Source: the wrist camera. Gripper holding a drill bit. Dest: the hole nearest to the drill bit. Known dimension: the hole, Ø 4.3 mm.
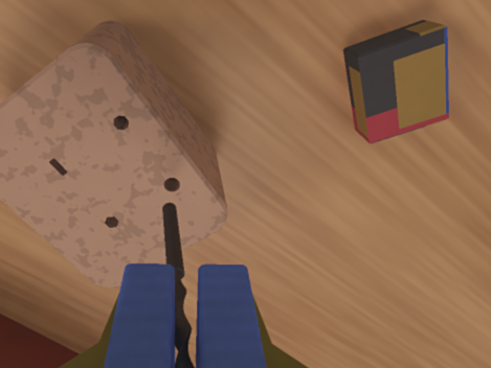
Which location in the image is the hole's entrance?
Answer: (172, 184)
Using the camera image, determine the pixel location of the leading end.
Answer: (169, 207)
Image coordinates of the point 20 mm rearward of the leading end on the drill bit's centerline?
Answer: (174, 262)
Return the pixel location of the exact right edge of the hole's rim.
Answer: (180, 185)
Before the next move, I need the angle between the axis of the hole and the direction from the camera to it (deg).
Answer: 29.0
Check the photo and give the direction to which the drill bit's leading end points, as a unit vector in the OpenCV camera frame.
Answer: [-0.09, -0.52, 0.85]
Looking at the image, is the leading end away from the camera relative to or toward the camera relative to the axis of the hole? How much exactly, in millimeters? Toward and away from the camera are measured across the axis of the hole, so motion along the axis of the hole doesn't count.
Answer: 1 mm away
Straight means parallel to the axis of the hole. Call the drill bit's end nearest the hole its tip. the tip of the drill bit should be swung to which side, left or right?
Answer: right
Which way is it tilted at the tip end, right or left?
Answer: left
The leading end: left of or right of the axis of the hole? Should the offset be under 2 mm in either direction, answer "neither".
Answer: neither
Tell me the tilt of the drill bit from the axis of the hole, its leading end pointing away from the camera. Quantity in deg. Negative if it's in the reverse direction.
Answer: 0.0
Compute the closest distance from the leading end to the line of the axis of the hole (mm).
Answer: 1
